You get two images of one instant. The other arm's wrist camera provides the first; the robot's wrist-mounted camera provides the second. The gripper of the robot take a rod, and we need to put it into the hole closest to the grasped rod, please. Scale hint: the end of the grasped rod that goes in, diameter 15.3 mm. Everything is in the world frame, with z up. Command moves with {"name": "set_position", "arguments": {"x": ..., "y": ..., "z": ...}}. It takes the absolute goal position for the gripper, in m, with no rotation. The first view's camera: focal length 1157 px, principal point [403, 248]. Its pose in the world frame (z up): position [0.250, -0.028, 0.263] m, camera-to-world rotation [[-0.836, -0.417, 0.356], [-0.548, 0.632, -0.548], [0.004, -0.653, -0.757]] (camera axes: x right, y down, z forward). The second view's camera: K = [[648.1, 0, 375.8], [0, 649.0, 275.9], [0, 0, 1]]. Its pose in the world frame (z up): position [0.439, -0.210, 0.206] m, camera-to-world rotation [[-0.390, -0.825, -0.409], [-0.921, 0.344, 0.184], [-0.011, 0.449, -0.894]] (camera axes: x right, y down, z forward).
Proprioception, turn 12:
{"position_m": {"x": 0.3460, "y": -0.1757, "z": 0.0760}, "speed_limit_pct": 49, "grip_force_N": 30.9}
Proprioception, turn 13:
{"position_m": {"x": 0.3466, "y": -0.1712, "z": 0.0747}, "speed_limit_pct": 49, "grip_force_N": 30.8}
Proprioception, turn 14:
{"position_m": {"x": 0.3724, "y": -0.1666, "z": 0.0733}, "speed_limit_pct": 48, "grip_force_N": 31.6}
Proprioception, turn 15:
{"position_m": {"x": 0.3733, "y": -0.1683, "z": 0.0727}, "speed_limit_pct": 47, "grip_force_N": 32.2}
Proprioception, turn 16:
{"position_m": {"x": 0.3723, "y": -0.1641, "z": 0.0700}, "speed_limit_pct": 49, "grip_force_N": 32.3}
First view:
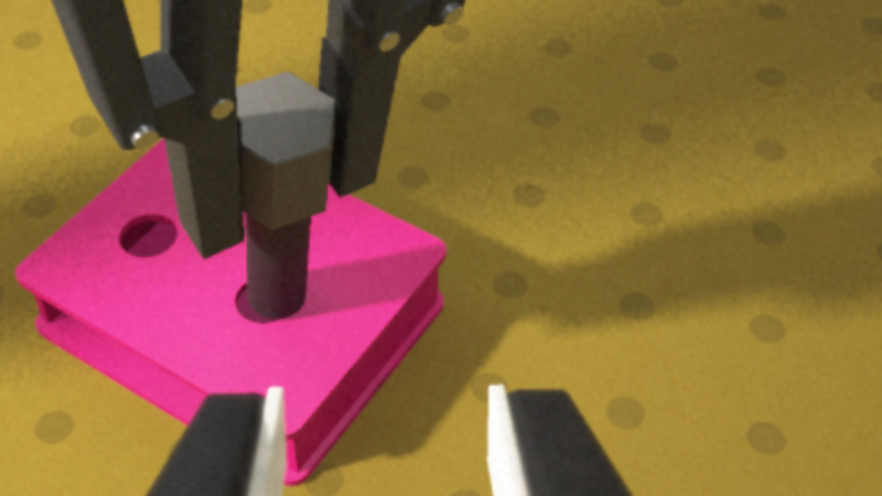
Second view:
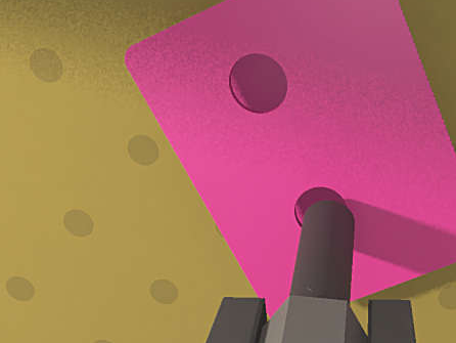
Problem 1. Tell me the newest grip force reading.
32.3 N
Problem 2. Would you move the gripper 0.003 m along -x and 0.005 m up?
{"name": "set_position", "arguments": {"x": 0.3693, "y": -0.1641, "z": 0.0750}}
